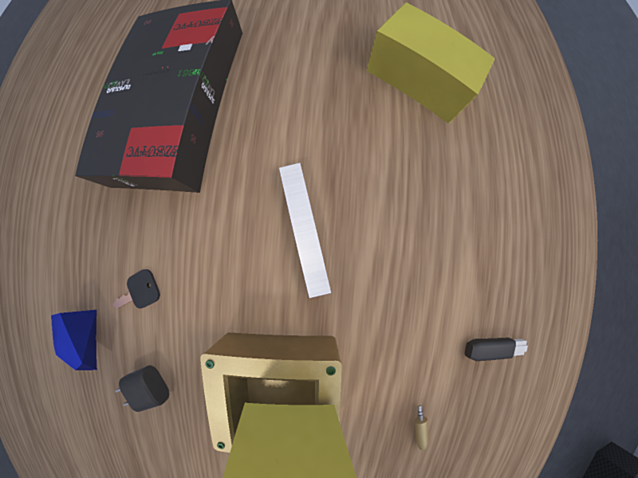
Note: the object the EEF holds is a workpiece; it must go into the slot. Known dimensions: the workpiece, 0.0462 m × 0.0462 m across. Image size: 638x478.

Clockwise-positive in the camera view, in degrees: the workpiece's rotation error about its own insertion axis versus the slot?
2°
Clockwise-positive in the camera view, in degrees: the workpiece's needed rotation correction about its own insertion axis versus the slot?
-2°
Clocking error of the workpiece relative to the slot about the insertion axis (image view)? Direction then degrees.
CW 2 deg
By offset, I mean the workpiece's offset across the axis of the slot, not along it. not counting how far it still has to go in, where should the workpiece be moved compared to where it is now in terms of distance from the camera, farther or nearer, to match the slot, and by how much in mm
nearer, 8.4 mm
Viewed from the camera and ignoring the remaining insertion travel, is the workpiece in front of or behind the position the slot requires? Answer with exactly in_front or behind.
behind
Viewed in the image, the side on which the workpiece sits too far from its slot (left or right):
Right
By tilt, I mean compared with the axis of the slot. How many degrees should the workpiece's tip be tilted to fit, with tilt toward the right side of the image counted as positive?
5°
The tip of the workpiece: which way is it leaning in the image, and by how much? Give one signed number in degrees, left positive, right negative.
5°
